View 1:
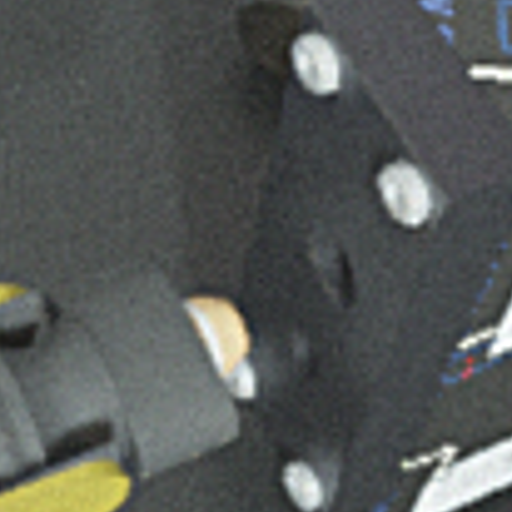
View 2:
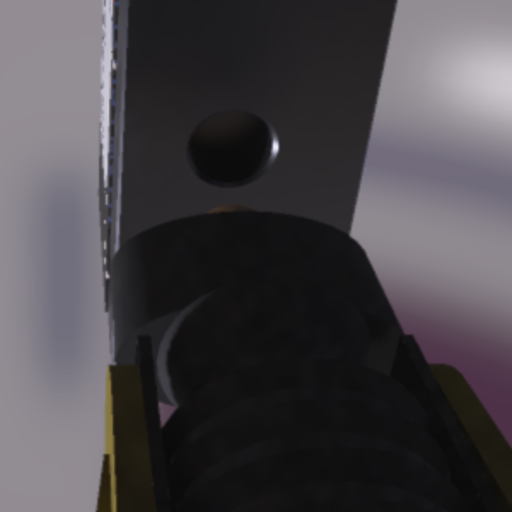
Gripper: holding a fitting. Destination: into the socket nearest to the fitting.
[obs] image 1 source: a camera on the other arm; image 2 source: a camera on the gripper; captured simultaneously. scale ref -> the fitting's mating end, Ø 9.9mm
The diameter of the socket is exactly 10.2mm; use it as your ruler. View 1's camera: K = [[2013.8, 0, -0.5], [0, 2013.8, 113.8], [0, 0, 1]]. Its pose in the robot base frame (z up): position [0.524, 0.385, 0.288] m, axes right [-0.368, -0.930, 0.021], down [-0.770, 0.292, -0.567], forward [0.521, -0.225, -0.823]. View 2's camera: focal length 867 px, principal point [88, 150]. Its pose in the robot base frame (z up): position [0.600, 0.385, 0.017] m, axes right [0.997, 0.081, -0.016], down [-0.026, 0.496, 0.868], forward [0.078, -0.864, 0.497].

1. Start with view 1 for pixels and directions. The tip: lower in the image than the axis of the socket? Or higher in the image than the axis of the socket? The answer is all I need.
lower
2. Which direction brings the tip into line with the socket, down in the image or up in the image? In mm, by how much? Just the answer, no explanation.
2.2 mm up
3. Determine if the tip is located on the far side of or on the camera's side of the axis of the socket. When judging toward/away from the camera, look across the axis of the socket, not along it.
camera's side
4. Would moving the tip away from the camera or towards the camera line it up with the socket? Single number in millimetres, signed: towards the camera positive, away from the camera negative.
-2.0
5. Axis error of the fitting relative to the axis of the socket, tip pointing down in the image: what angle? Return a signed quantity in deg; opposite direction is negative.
0
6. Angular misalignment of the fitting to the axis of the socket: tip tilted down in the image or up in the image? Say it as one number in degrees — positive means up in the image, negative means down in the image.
0
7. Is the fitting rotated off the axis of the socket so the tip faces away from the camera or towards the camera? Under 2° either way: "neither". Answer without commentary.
neither
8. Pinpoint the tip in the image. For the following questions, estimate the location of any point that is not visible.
[231, 327]
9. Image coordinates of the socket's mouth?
[332, 266]
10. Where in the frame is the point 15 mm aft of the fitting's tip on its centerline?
[123, 373]
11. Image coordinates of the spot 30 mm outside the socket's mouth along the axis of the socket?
[120, 353]
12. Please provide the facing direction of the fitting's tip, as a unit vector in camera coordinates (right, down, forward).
[0.90, -0.34, 0.27]
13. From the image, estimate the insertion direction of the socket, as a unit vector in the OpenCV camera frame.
[0.91, -0.34, 0.26]
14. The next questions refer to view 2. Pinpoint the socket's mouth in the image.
[232, 149]
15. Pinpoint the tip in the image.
[229, 231]
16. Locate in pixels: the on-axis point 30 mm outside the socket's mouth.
[285, 310]
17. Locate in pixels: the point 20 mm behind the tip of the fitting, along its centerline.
[265, 366]
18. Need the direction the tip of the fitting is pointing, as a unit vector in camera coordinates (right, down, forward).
[-0.01, -0.50, 0.86]
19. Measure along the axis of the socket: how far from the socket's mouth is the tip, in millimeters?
16.1 mm
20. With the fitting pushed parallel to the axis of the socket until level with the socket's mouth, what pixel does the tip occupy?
[208, 155]
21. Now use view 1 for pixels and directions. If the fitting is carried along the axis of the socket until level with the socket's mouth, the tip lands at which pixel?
[344, 280]
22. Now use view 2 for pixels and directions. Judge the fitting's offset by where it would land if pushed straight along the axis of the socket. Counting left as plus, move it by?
-3.0 mm
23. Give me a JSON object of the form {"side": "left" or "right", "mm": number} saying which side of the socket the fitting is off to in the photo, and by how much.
{"side": "left", "mm": 3.0}
